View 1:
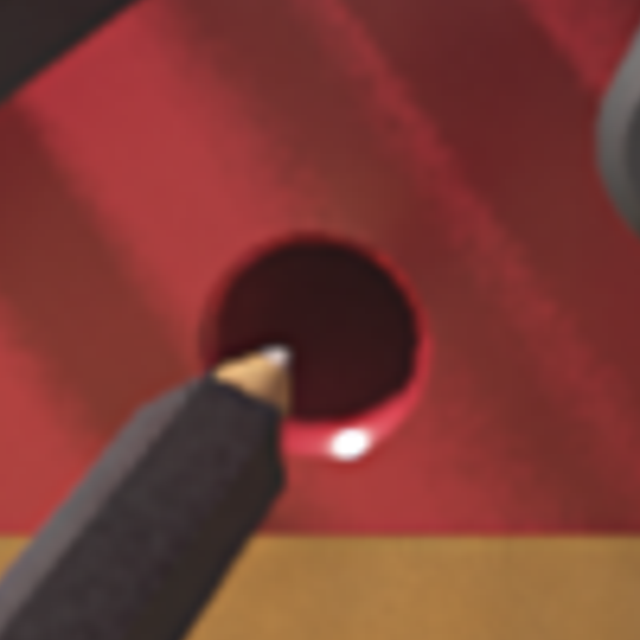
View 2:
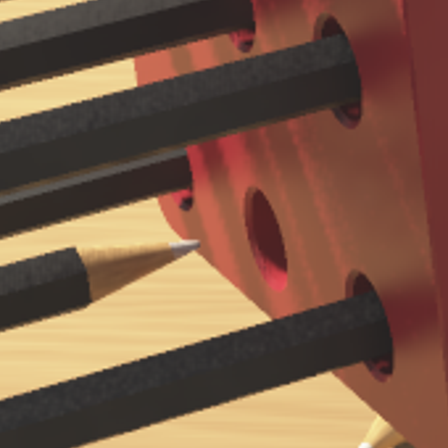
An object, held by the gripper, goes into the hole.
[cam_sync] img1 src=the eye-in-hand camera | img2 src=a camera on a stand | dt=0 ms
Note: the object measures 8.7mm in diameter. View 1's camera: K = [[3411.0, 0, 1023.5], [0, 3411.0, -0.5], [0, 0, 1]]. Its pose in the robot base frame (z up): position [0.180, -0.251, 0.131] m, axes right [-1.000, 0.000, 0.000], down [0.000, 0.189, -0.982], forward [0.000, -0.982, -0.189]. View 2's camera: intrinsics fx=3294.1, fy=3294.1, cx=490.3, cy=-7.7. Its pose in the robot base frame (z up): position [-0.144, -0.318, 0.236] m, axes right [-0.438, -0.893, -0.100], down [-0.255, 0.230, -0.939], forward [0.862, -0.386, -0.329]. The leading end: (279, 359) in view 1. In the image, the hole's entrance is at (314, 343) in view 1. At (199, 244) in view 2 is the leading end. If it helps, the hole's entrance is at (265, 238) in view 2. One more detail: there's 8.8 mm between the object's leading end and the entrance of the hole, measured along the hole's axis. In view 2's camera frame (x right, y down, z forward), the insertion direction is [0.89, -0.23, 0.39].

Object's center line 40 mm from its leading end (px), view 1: (91, 613)
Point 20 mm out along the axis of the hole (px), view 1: (239, 450)
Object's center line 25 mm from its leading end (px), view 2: (10, 296)
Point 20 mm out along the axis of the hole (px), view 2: (118, 280)
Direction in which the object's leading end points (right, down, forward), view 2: [0.89, -0.23, 0.39]
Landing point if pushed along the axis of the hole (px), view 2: (263, 226)
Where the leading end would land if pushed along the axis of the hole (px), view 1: (311, 316)

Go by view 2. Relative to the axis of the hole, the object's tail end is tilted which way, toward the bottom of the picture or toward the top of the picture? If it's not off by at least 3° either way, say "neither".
neither

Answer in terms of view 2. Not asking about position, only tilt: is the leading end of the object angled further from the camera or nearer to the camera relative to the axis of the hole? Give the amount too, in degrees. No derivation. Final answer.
0°

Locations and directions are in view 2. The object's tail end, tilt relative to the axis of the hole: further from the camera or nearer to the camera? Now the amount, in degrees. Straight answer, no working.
0°
